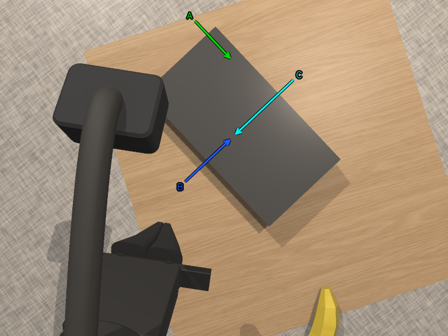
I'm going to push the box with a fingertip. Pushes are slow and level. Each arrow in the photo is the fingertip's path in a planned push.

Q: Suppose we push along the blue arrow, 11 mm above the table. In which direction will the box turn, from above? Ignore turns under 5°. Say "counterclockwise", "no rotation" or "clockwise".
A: no rotation
